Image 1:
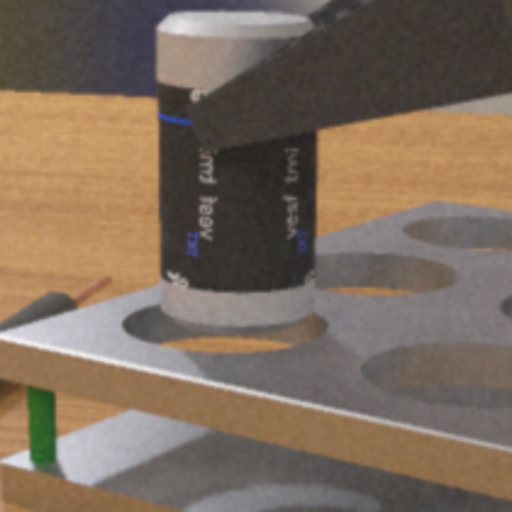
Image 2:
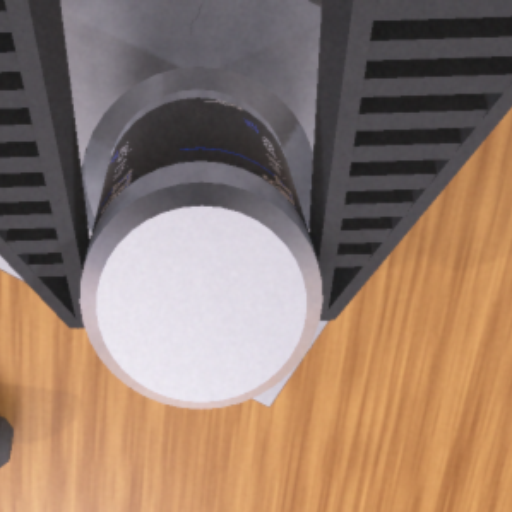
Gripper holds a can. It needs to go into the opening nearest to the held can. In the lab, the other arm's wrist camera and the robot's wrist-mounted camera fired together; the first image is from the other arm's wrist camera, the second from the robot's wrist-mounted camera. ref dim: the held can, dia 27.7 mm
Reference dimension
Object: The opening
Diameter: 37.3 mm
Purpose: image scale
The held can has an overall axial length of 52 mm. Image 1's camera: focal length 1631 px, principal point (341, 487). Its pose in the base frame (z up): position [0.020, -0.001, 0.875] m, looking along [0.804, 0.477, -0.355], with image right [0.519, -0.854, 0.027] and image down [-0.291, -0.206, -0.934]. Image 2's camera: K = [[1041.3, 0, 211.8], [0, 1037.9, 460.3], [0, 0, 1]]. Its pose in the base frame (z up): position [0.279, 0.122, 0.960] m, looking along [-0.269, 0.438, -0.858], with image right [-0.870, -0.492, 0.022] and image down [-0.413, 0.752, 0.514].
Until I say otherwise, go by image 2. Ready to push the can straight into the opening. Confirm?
Yes. It's lined up and straight, so slide it straight in.
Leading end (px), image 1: (237, 316)
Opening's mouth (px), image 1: (225, 323)
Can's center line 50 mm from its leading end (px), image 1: (239, 30)
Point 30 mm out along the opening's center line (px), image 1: (225, 156)
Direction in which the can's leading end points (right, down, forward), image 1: [-0.03, 0.93, 0.35]
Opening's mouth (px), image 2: (199, 190)
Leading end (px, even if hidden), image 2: (198, 179)
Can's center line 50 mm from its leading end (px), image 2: (201, 302)
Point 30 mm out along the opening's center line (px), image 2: (201, 256)
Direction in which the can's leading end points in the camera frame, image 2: [-0.02, -0.51, 0.86]
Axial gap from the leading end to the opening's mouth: 1.3 mm
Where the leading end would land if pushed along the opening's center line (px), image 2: (197, 176)
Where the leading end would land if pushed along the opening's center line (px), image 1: (237, 323)
